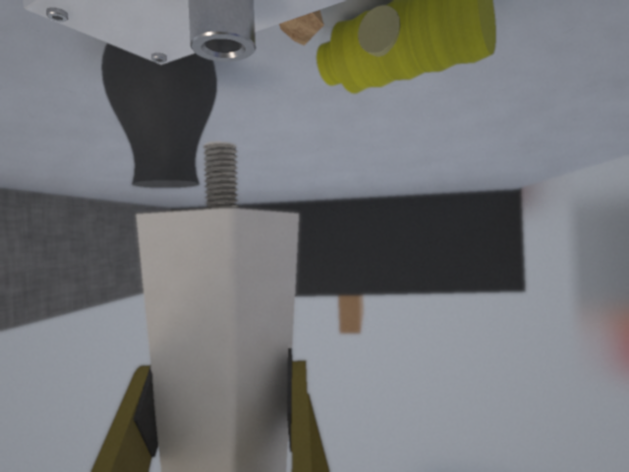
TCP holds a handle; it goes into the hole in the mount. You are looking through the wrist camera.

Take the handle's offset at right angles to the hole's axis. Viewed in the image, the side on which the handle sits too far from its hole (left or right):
Left
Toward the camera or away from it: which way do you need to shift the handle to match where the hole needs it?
Away
